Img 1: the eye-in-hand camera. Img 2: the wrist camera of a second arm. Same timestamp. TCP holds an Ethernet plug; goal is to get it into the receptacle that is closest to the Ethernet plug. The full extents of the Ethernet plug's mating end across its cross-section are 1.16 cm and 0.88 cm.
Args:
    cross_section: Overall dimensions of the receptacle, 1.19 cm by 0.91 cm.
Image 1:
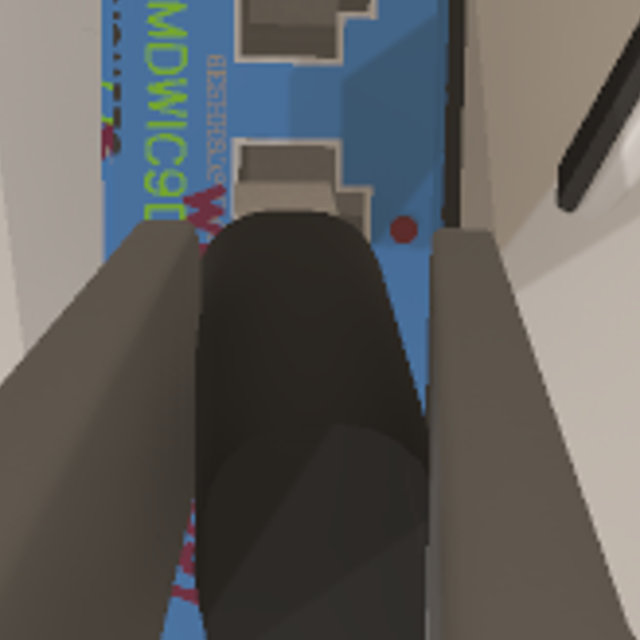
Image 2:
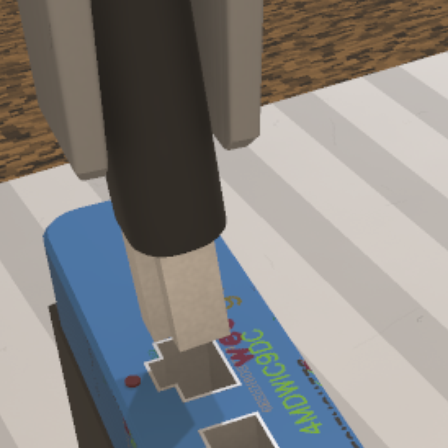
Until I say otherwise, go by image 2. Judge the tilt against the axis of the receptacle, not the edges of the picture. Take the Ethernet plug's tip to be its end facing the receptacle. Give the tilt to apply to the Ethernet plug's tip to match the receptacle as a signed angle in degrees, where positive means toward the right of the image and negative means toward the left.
-4°
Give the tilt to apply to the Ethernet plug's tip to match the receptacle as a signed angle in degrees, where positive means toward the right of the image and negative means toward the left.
-4°
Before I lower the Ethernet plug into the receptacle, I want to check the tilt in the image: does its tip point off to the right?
Yes
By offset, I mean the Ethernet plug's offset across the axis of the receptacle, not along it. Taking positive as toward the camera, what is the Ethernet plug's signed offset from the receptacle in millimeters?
-1 mm
